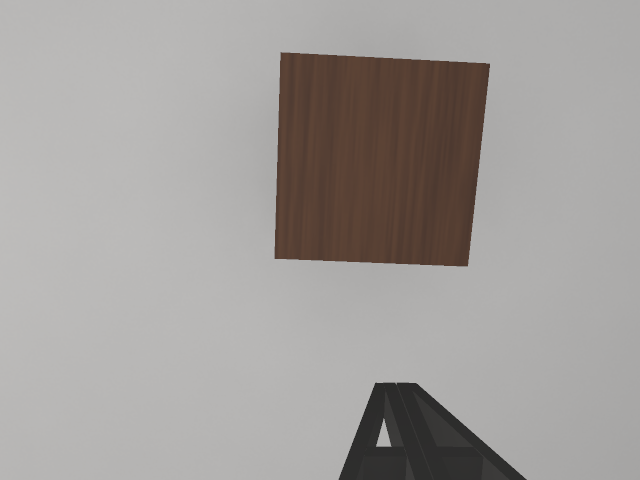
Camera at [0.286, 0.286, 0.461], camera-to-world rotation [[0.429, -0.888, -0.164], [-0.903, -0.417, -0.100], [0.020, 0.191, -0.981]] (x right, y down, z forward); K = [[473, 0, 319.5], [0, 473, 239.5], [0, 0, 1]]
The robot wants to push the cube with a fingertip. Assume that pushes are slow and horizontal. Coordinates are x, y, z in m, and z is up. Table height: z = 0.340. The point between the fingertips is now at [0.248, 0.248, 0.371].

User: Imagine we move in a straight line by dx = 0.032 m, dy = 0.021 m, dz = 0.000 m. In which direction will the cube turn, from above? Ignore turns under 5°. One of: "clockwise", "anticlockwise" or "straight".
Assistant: straight

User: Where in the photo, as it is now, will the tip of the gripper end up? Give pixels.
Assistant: [376, 215]
